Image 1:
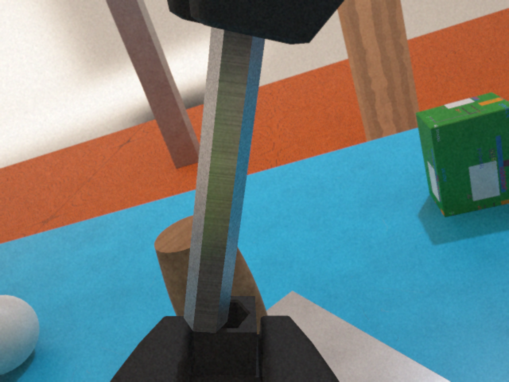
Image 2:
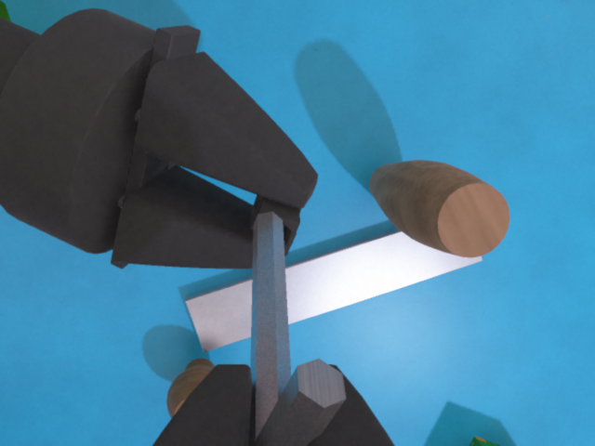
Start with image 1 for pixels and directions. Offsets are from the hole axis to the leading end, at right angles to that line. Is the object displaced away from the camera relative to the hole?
No
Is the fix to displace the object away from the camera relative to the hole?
Yes
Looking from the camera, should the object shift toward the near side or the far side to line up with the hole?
Far side
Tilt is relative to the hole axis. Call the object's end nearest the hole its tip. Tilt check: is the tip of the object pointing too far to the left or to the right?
left
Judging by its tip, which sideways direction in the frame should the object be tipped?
Right
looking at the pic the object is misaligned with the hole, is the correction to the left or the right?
to the right
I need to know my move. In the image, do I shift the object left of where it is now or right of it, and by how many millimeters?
Right of it, 4.7 mm
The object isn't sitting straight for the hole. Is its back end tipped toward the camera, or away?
Away
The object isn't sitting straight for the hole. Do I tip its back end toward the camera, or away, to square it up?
Toward
